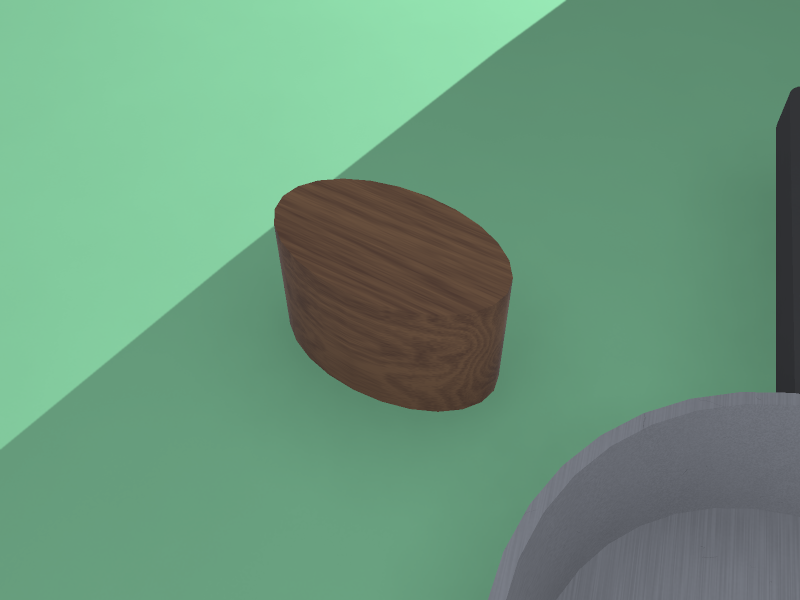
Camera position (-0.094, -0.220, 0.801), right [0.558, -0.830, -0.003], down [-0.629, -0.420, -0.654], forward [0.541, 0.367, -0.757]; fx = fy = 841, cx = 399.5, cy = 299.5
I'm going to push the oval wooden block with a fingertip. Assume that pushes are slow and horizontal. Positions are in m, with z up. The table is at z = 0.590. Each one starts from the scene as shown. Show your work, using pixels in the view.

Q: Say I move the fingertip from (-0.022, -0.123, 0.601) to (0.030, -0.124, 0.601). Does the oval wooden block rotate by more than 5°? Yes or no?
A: Center of mass: (390, 294)
Path: (250, 465) to (368, 340)
Looking along the push, its line passes 0.001 m left of the center of mass.
That leaves almost no lever to turn it.
Answer: No

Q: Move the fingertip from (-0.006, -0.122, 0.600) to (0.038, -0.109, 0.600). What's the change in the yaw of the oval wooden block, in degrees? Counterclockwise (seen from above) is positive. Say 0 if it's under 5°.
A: Center of mass: (390, 294)
Path: (288, 423) to (343, 306)
Looking along the push, its line passes 0.016 m left of the center of mass.
Pushing on the left turns it clockwise.
Answer: -40

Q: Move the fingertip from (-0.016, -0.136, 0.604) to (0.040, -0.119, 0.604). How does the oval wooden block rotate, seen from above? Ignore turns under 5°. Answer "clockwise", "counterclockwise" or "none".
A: Center of mass: (390, 294)
Path: (303, 465) to (372, 306)
Looking along the push, its line passes 0.006 m left of the center of mass.
Pushing on the left turns it clockwise.
Answer: clockwise

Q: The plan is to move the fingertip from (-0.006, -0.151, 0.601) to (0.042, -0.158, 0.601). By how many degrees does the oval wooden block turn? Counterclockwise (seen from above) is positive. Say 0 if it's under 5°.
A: Center of mass: (390, 294)
Path: (371, 470) to (484, 362)
Looking along the push, its line passes 0.032 m right of the center of mass.
Pushing on the right turns it counterclockwise.
Answer: 29
